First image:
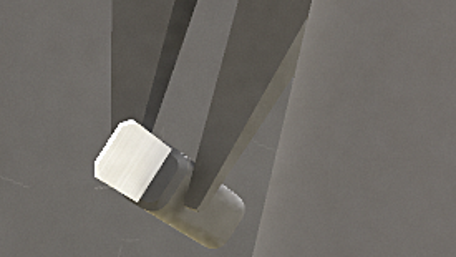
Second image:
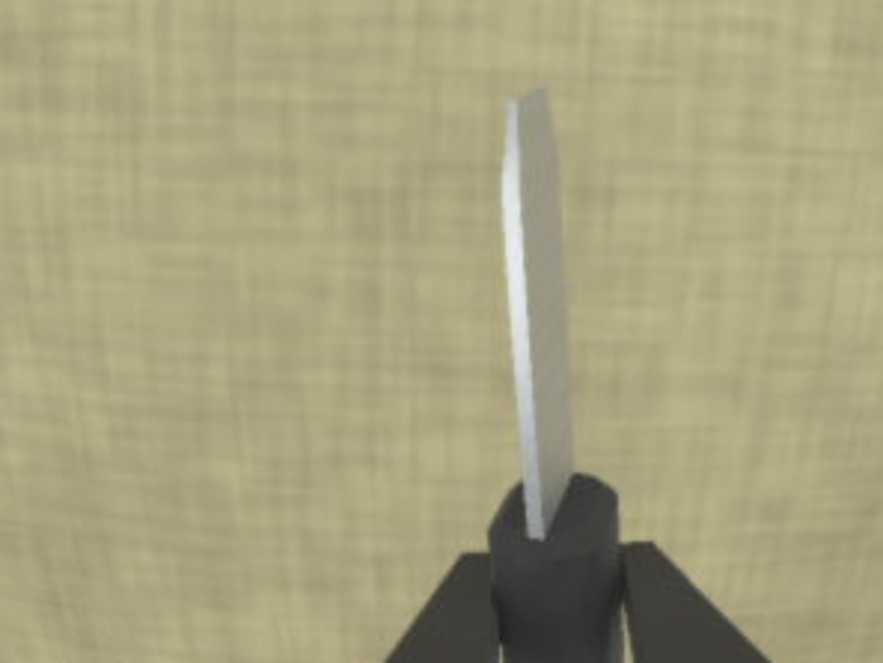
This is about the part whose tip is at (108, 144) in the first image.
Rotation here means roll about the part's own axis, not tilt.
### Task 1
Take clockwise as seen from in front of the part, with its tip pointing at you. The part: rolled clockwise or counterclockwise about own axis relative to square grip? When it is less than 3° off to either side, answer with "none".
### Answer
clockwise
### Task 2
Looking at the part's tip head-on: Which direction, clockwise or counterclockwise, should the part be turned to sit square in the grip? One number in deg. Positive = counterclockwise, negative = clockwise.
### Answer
16
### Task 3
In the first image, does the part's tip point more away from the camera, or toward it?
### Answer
toward
